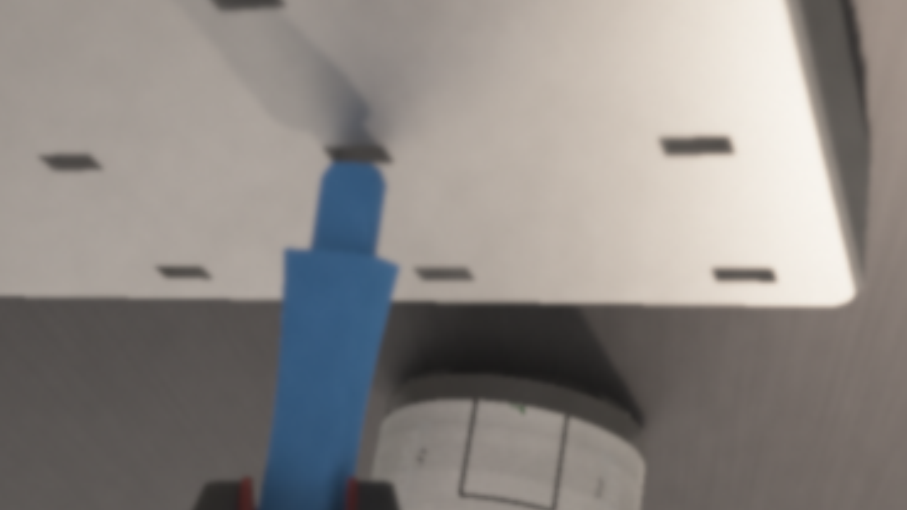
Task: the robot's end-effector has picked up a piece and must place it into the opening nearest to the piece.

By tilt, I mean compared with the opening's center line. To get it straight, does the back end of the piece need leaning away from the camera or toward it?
Toward the camera

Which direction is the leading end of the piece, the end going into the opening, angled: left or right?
left
